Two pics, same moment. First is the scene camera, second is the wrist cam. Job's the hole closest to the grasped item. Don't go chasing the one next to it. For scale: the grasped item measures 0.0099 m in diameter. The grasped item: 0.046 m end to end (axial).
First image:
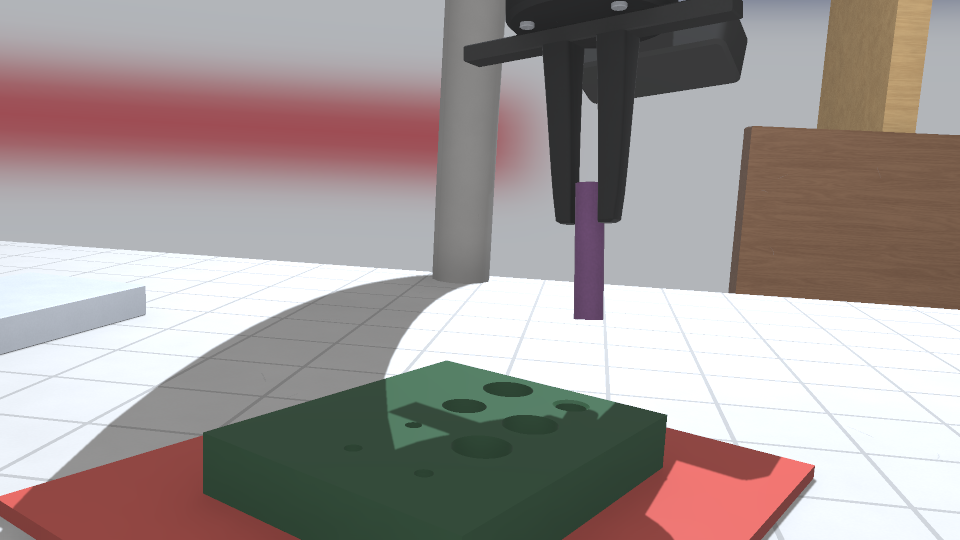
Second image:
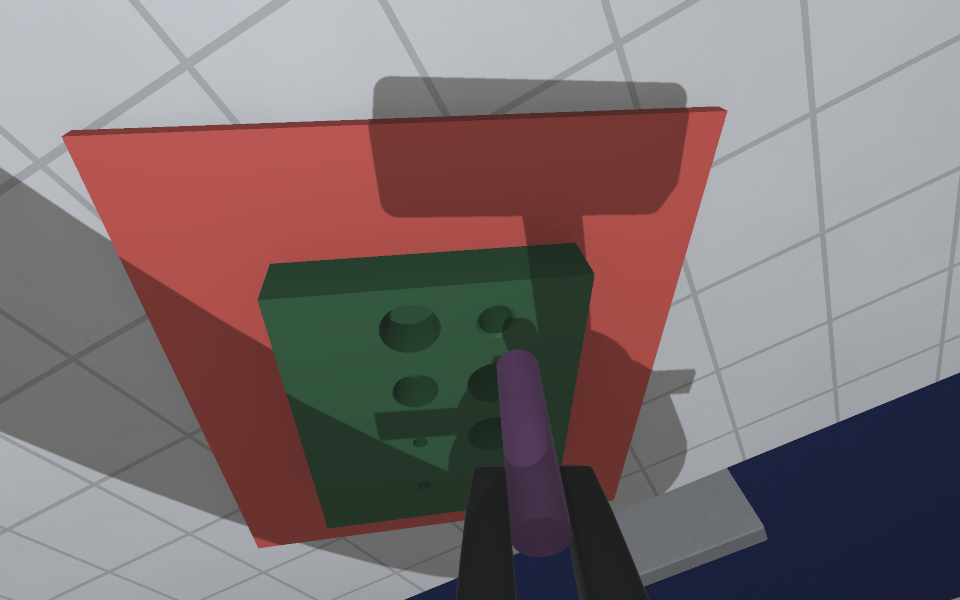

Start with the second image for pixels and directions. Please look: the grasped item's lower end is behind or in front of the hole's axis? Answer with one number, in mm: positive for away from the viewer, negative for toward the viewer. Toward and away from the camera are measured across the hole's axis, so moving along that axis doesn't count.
-8.4
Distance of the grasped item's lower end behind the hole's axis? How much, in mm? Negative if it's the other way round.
-8.4
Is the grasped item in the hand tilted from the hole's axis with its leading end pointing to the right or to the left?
Right
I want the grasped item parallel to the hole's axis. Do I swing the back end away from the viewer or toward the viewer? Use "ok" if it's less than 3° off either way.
Away
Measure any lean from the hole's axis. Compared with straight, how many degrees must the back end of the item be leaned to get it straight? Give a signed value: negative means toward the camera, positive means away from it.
+9°
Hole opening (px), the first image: [571, 405]
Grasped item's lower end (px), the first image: [588, 319]
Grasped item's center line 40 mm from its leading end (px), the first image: [589, 200]
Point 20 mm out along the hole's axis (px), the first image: [575, 346]
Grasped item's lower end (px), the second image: [517, 366]
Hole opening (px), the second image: [496, 322]
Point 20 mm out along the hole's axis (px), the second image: [510, 369]
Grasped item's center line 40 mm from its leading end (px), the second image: [537, 508]
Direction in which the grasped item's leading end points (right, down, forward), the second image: [-0.01, -0.49, 0.87]
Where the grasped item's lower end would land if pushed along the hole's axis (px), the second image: [496, 298]
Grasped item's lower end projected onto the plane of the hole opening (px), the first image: [582, 399]
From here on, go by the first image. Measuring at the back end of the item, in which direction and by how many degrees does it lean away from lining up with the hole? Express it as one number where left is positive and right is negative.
+3°
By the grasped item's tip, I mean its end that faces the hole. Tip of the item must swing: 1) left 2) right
1
